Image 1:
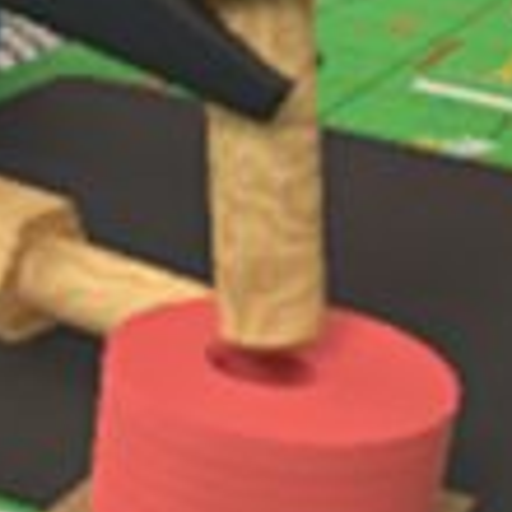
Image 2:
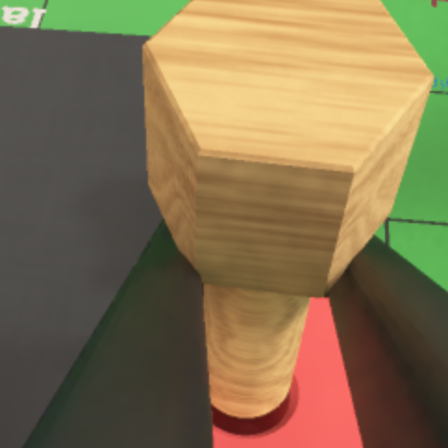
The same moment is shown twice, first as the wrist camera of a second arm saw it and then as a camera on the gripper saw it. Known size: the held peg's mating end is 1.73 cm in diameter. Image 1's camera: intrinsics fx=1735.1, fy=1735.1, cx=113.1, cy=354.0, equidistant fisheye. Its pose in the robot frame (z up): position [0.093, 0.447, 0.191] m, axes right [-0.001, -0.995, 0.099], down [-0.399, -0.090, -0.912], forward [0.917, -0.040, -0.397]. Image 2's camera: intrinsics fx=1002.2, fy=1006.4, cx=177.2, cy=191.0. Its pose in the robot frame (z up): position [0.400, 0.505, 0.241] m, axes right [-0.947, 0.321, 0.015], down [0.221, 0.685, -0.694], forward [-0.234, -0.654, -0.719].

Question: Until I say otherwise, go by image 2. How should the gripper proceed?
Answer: Swing the held peg's top 10 degrees away from the viewer, pivoting on its tip. Then guide it straight in.
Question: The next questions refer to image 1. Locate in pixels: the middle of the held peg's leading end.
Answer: [271, 338]
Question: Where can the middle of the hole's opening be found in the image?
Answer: [267, 361]
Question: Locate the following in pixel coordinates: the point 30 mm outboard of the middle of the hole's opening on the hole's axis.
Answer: [292, 188]
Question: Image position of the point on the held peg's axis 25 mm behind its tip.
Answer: [266, 190]
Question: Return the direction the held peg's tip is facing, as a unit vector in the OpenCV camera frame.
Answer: [0.06, 0.94, 0.33]
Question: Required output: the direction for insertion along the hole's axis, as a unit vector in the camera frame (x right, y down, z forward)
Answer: [-0.10, 0.91, 0.40]
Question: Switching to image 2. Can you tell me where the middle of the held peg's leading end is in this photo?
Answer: [244, 377]
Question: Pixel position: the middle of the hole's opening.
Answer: [243, 389]
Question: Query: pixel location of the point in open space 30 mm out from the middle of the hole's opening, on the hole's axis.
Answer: [254, 289]
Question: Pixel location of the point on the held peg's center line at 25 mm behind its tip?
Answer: [252, 315]
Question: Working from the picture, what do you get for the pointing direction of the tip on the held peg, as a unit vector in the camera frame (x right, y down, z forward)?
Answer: [0.00, 0.56, 0.83]
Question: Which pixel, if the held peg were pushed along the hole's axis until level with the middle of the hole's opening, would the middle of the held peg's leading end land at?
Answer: [242, 388]
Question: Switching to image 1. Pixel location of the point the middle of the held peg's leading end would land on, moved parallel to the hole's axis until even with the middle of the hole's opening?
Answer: [268, 360]
